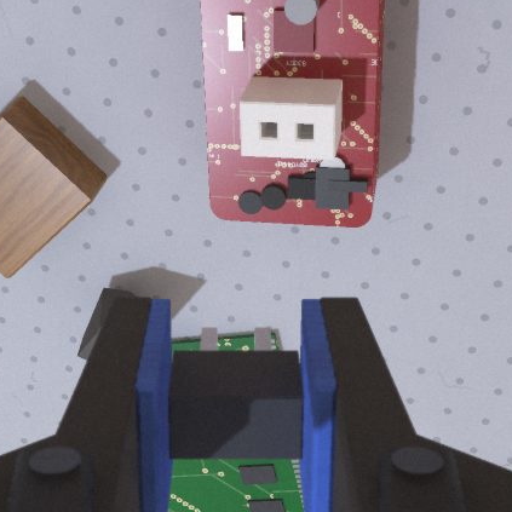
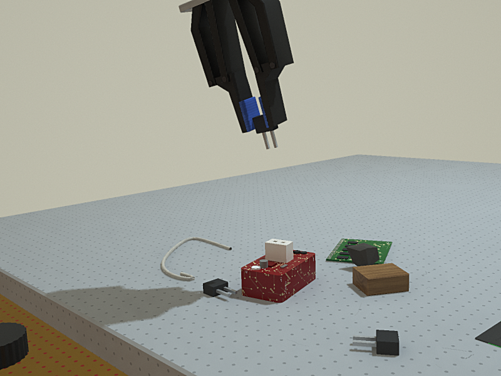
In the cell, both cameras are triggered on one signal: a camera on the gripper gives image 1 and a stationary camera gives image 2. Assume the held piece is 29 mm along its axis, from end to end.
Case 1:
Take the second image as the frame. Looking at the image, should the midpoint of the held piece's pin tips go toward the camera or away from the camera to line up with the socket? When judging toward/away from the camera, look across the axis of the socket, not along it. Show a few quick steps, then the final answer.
The second image: tip at [272, 148], socket at [278, 241]
The first image: tip at [236, 334], socket at [287, 131]
Let g be the gap along the axis, d the offset away from the second image's camera, and s the offset to the right in the second image
s ≈ -3.7 mm
In the second image it looks 79.1 mm out along the axis: 0.96 g + 0.27 d = 79.1
In the first image it looks 3.2 mm across the axis (right is positive): 0.74 d - 0.67 s = 3.2
Solving: g = 82.1 mm, d = 1.0 mm
Answer: toward
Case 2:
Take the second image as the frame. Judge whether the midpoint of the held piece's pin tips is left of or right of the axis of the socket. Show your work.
Tip at [272, 148], socket at [278, 241]
Gap along the axis ≈ 81.9 mm
Pushed straight in, it lands at [274, 241]
Its miss has a component of 4.3 px left
Scale that way ≈ 1.14 px/mm
Offset = 4.3 / 1.14 = 3.8 mm
Answer: left
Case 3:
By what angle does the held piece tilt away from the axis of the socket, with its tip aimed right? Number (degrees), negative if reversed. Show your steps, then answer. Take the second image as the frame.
Tip at [272, 148]
10 mm back along its center line: [269, 136]
If it were straight, that would be at [272, 136]
The difference has a component of 2.8 px left
At about 1.18 px/mm, that's 2.8 / 1.18 = 2.4 mm
Its back end leans asin(2.4 / 10) = 14° that way, so its tip points right
Answer: +14
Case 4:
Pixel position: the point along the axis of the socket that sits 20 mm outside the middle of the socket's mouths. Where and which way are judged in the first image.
[273, 169]
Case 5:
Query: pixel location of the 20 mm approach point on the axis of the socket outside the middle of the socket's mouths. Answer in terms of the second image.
[278, 219]
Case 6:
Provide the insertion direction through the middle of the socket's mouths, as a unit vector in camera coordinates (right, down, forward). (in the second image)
[0.03, 0.98, 0.17]
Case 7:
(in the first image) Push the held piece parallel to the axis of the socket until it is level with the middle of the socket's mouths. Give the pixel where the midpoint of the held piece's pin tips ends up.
[303, 127]
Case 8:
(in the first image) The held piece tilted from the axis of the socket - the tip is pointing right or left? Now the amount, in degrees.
left, 7°
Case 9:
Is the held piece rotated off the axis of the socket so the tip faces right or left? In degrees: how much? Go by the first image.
left, 7°
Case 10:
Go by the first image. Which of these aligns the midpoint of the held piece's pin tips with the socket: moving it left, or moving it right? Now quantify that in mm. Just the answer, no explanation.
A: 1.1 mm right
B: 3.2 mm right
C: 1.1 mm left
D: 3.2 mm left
D
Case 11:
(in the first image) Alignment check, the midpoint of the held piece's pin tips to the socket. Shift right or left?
left
